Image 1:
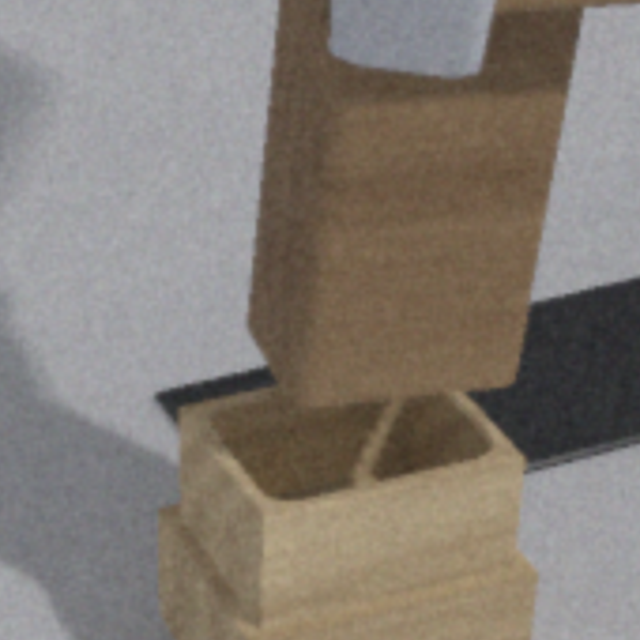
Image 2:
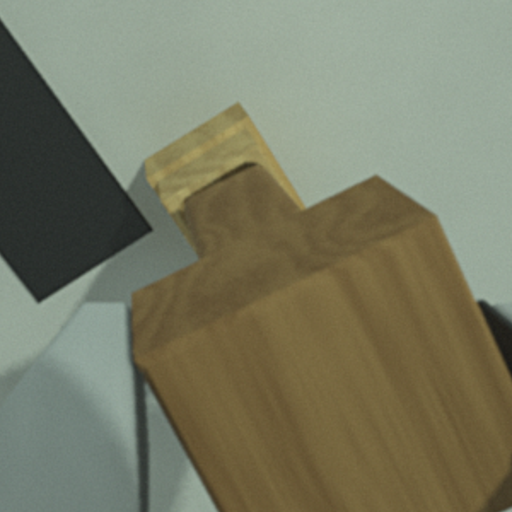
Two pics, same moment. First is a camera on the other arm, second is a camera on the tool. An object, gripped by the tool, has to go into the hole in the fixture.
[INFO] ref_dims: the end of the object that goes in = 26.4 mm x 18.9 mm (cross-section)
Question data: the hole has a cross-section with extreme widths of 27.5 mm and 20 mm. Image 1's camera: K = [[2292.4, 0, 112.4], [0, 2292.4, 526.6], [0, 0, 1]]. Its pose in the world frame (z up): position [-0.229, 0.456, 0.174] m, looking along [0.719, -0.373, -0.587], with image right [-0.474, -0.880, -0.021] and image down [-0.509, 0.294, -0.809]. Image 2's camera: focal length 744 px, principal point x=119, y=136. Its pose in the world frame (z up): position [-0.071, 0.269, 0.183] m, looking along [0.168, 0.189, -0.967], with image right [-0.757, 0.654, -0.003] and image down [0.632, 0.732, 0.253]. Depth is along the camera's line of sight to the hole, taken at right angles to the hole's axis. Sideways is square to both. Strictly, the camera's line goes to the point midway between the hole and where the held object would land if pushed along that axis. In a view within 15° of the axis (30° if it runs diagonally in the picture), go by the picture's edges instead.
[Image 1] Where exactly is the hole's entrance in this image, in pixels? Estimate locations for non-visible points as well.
x=349, y=429
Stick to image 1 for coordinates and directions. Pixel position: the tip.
x=379, y=349
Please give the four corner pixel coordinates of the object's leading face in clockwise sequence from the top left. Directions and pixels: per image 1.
x=239, y=315, x=459, y=294, x=524, y=384, x=293, y=409
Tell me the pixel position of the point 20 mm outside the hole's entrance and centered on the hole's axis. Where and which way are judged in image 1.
x=356, y=274
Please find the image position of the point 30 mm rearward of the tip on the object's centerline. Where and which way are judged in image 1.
x=415, y=101
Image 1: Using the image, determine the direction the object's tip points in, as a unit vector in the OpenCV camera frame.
[-0.05, 0.80, 0.60]
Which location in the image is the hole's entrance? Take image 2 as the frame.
x=246, y=232
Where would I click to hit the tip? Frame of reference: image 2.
x=249, y=237
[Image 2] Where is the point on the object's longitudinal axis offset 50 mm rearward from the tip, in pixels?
x=310, y=351
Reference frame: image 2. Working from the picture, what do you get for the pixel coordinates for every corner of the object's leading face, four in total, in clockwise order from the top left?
x=178, y=202, x=263, y=161, x=317, y=272, x=235, y=311
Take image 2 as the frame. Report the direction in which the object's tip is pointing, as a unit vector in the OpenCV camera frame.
[0.00, -0.18, 0.98]
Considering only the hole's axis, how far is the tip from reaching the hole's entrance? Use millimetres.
10.1 mm
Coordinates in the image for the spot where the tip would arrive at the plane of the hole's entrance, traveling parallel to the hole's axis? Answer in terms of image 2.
x=241, y=220
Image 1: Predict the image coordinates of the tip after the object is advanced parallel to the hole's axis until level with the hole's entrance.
x=375, y=426
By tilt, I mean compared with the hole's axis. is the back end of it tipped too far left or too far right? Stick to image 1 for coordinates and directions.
right
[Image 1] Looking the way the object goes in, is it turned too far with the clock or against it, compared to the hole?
With it
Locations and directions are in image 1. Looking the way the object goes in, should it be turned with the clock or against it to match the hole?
Against it
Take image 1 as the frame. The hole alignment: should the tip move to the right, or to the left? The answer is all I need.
Left
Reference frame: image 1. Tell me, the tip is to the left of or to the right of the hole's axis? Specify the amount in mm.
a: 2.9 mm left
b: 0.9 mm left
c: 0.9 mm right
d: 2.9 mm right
d
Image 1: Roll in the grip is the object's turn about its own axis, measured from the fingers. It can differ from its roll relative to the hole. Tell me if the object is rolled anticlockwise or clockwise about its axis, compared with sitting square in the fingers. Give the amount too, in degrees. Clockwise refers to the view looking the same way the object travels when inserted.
Anticlockwise, 27.2°
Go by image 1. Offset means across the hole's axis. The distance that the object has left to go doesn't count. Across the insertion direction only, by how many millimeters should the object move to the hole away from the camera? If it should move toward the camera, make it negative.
-1.0 mm
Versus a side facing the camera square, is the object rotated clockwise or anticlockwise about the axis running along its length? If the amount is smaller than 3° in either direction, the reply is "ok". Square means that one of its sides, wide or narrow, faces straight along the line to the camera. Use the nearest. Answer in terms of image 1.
Anticlockwise
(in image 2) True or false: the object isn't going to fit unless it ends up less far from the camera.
False
